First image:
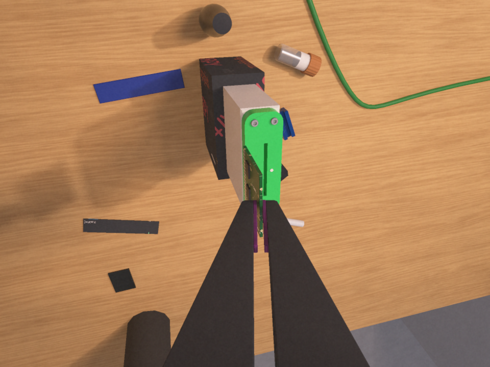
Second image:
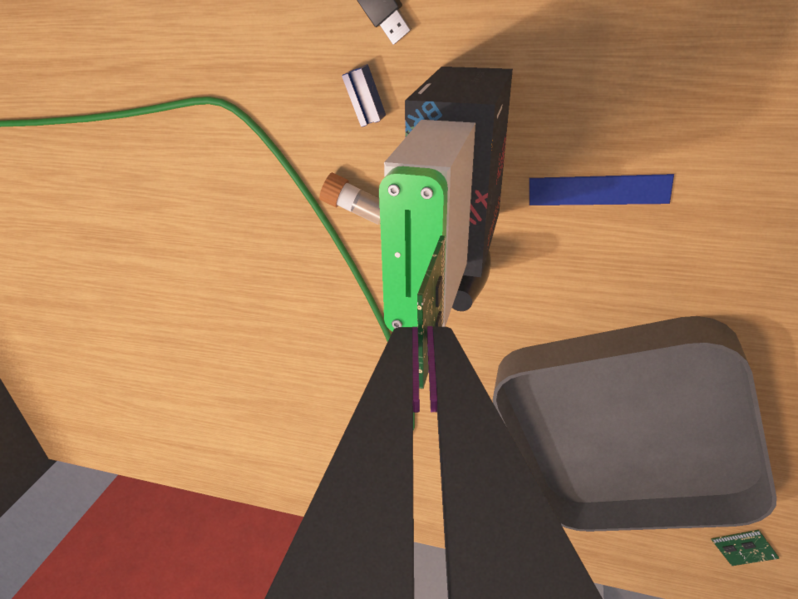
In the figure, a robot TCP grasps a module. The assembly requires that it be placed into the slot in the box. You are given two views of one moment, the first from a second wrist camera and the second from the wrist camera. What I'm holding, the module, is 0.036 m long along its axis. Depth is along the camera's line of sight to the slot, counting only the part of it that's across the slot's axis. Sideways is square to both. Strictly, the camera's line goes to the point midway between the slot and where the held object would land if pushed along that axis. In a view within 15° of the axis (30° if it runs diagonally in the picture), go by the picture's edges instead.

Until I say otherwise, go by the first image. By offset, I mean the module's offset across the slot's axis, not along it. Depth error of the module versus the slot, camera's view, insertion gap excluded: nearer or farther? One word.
nearer
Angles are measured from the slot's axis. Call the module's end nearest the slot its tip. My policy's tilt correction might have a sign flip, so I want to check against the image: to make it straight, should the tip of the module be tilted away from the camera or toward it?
The tip should be tilted toward the camera.
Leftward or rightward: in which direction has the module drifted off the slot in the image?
Leftward
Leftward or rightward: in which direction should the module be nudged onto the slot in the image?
Rightward
